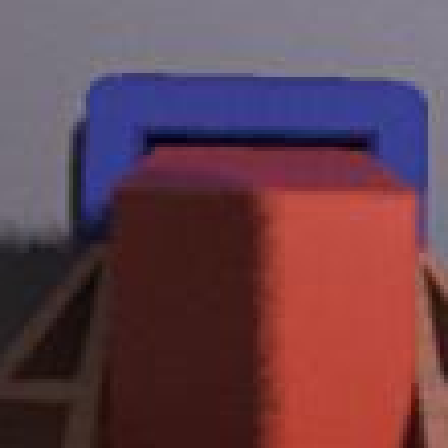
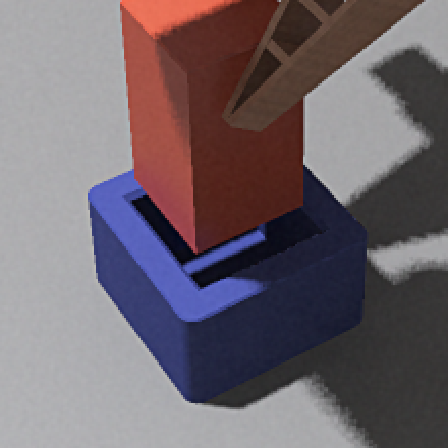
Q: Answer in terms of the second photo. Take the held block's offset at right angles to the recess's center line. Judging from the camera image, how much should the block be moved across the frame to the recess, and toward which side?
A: 1.2 mm toward the right
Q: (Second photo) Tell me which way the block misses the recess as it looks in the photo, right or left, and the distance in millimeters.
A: Left, 1.2 millimeters
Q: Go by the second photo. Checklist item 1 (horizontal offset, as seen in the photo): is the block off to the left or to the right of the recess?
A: Left
